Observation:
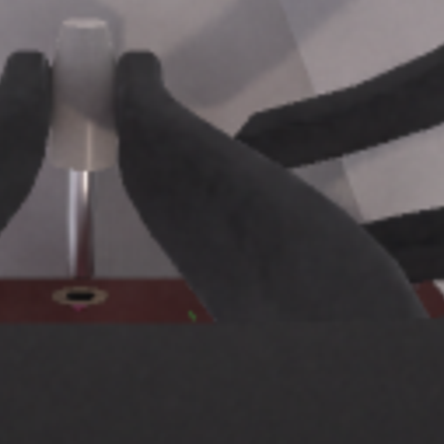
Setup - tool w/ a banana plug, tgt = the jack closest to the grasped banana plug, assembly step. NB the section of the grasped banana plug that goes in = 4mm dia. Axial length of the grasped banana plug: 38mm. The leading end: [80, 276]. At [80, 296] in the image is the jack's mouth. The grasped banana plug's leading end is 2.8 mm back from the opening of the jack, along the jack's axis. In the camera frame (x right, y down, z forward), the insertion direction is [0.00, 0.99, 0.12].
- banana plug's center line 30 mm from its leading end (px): [83, 80]
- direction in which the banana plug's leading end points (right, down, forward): [-0.02, 0.98, 0.18]
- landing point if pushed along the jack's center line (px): [80, 294]
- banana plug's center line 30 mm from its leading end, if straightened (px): [79, 77]
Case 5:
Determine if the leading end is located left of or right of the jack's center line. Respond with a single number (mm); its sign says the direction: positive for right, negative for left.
0.1
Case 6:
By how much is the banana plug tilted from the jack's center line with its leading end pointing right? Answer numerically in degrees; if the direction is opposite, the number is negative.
-1
